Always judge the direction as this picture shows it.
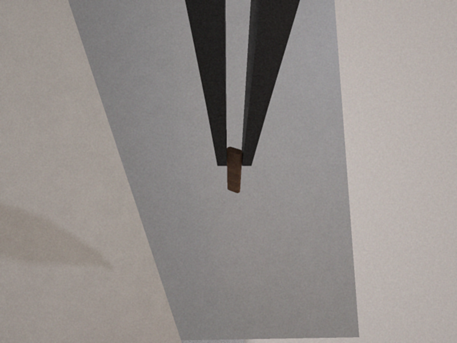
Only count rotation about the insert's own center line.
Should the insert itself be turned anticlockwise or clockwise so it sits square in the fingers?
anticlockwise
